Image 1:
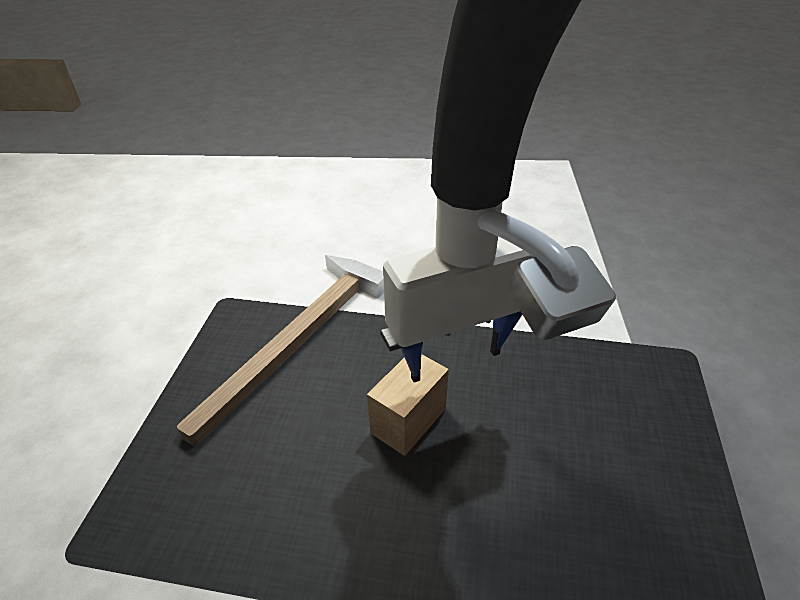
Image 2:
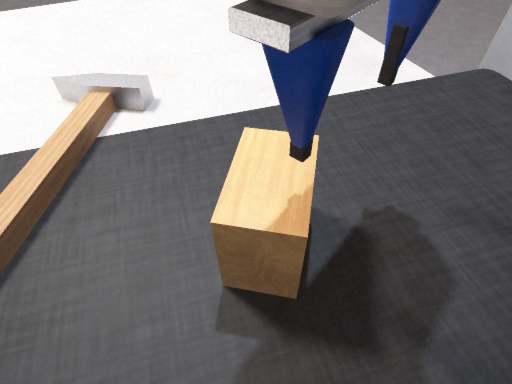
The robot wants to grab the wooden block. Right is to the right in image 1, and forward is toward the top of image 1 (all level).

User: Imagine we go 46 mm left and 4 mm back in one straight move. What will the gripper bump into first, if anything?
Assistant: Nothing
